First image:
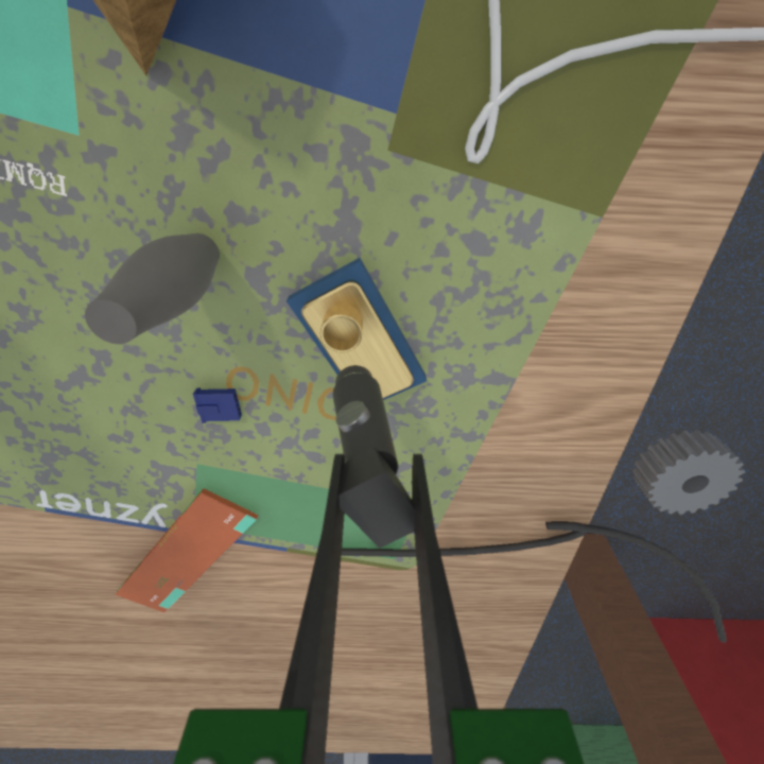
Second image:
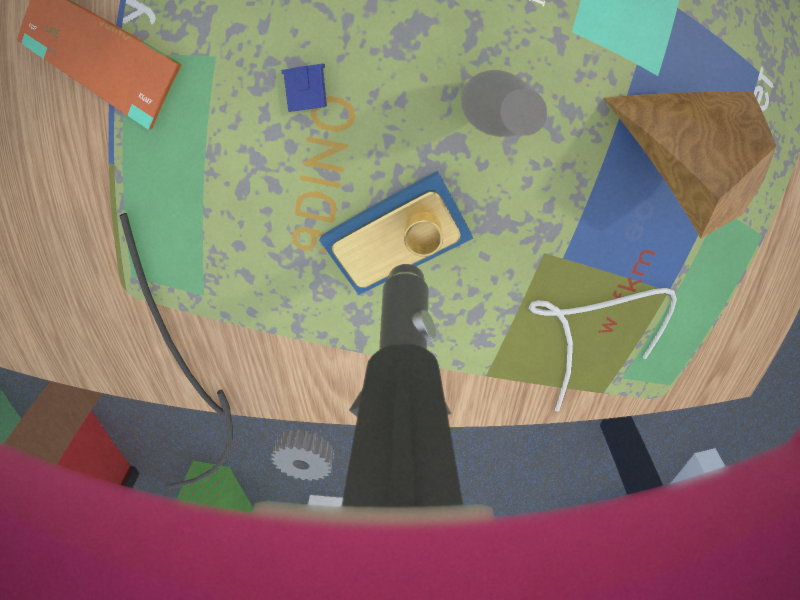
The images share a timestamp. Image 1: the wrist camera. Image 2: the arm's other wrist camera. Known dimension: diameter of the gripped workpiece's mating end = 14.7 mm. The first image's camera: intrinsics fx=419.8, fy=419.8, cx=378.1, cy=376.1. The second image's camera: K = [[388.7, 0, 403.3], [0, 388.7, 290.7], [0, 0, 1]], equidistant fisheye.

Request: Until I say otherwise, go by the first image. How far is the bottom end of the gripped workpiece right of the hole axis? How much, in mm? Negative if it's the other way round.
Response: 7.6
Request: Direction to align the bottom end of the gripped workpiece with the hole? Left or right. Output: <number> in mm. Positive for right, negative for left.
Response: -7.6
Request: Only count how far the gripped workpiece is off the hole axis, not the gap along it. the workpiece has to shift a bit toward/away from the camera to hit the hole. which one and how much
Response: toward, 6.8 mm
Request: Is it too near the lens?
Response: No
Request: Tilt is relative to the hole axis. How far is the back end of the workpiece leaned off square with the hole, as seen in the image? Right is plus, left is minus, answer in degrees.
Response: 10°
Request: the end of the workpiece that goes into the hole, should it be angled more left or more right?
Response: right
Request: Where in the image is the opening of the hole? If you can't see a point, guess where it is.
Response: (341, 334)
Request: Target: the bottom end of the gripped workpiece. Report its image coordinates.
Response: (354, 380)
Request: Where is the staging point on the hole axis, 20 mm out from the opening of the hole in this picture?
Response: (337, 357)
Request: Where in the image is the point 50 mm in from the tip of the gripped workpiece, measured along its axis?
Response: (374, 475)
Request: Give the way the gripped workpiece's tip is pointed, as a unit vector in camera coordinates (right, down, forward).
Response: [-0.16, -0.55, 0.82]
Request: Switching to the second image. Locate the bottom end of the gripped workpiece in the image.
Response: (406, 277)
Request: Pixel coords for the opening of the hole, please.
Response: (423, 239)
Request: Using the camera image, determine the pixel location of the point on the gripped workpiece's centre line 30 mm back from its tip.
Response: (403, 331)
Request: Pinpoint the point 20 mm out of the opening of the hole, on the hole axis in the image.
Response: (425, 258)
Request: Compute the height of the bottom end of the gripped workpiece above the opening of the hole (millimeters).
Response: 23.7 mm
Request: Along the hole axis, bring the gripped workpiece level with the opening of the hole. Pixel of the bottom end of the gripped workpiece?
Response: (406, 252)
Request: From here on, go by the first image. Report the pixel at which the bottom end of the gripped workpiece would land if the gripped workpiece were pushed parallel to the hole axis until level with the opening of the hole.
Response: (356, 351)
